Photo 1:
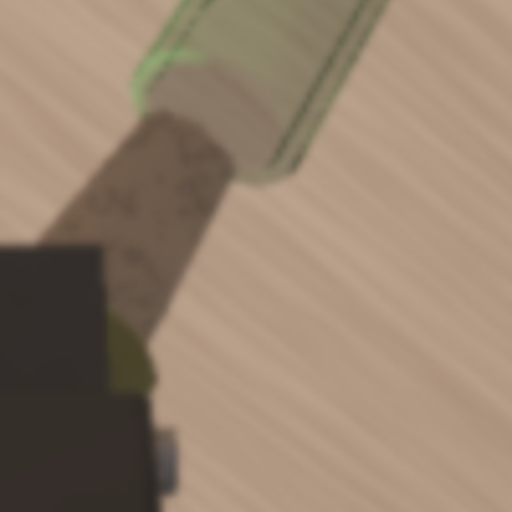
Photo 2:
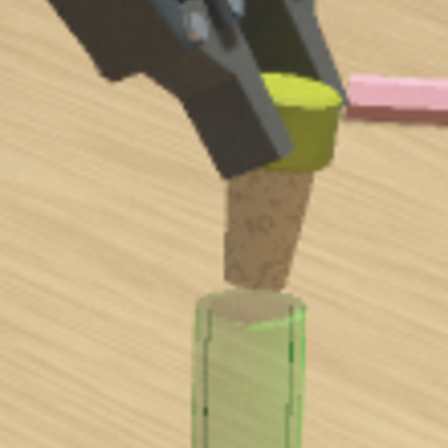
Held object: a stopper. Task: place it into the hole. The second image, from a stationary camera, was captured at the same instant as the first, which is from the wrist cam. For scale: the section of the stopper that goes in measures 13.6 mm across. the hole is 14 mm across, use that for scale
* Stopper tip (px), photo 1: (187,147)
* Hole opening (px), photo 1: (215,120)
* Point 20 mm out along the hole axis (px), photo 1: (123,275)
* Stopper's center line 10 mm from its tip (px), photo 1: (134,228)
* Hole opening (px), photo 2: (250,307)
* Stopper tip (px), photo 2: (254,282)
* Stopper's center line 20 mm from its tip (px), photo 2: (272,163)
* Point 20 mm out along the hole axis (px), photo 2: (254,192)
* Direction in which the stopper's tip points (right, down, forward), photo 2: [-0.17, 0.97, 0.17]
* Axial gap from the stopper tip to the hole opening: 4.8 mm
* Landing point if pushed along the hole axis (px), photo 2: (253,309)
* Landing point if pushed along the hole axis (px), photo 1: (209,111)
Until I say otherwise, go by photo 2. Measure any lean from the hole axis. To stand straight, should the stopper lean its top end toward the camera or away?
toward
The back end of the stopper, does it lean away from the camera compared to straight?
Yes
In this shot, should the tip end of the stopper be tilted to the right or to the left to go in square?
It should be tilted to the right.
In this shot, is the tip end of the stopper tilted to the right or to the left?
It's tilted to the left.
